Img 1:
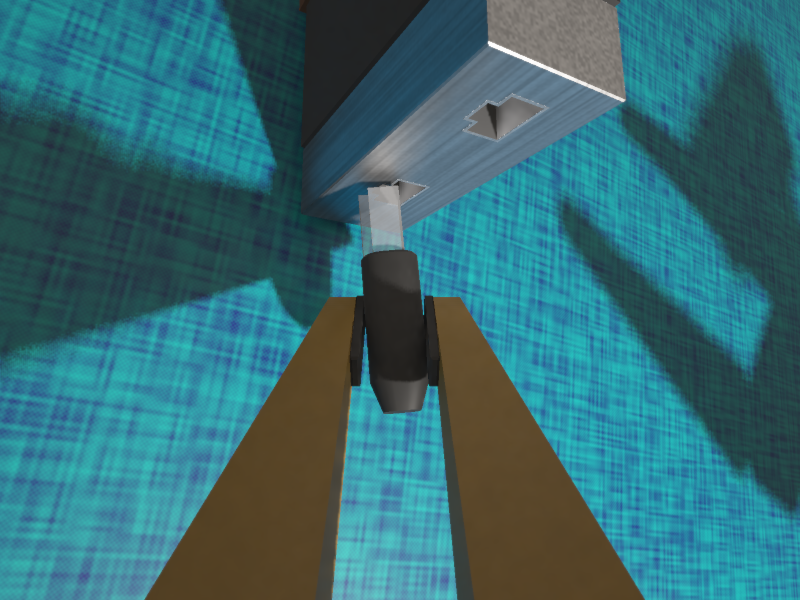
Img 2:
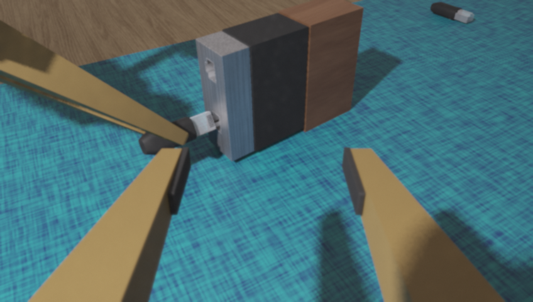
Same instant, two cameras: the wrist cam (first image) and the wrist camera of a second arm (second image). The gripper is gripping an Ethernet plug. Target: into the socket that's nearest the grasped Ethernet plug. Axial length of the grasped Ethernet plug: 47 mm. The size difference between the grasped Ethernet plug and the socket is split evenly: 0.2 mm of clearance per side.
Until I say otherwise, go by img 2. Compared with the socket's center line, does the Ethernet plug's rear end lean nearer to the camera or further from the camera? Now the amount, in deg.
5° nearer
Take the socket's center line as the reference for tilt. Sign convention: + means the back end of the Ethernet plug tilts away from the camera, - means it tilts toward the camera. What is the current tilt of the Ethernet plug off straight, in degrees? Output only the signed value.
-5
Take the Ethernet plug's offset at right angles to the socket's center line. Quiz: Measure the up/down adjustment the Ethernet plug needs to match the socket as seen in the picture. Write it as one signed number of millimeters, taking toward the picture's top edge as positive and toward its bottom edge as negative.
-2.7 mm
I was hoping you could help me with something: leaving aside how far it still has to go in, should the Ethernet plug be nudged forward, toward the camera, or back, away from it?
forward
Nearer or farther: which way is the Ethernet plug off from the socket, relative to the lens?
Farther
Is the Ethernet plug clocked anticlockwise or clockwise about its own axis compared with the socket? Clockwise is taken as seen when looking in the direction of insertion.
Anticlockwise
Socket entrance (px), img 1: (398,193)
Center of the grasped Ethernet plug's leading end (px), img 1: (383,197)
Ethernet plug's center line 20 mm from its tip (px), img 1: (391,282)
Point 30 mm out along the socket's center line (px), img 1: (399,322)
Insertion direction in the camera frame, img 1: [0.00, -0.98, 0.22]
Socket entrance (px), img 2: (217,122)
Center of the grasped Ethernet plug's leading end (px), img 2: (211,120)
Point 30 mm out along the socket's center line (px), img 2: (174,140)
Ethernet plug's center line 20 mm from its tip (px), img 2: (183,130)
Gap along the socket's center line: 1.9 mm
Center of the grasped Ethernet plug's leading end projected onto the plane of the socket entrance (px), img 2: (213,119)
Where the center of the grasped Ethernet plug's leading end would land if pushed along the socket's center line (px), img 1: (383,189)
